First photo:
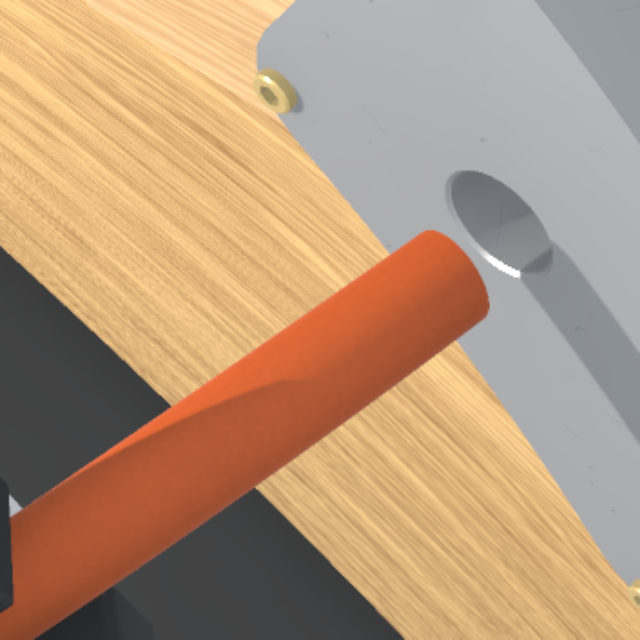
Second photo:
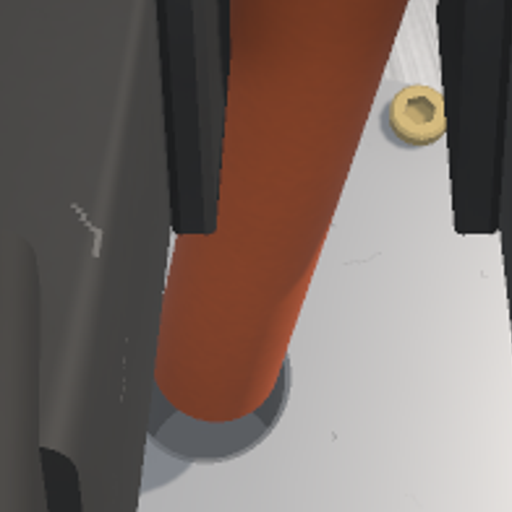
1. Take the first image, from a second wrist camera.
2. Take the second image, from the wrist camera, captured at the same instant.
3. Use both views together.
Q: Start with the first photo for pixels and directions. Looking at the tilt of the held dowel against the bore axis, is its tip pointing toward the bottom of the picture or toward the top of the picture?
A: Down
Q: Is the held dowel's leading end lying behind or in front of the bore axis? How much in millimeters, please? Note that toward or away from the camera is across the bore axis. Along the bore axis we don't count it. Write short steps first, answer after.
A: The first photo: tip at (452, 275), bore at (498, 226)
The second photo: tip at (215, 357), bore at (208, 376)
Let g be the gap along the axis, d the offset away from the first photo's camera, and s the offset downward in the first photo
s ≈ 0.1 mm
In the first photo it looks 6.3 mm out along the axis: 0.85 g + 0.52 d = 6.3
In the second photo it looks 1.3 mm out along the axis: 0.32 g + 0.84 d - 0.43 s = 1.3
Solving: g = 8.4 mm, d = -1.6 mm
Answer: 1.6 mm in front
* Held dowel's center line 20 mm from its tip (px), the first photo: (286, 395)
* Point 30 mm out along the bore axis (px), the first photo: (292, 438)
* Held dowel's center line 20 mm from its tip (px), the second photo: (252, 228)
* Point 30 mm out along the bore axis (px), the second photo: (202, 222)
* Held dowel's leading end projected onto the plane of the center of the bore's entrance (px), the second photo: (216, 393)
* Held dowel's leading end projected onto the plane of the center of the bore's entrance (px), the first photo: (504, 220)
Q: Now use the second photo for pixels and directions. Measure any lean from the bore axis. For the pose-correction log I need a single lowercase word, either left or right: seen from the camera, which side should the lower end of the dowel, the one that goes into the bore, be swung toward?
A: right
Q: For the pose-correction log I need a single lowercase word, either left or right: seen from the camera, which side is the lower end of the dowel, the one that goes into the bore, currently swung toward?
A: left
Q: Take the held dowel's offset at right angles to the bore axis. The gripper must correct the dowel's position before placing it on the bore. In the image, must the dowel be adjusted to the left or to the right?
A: To the left
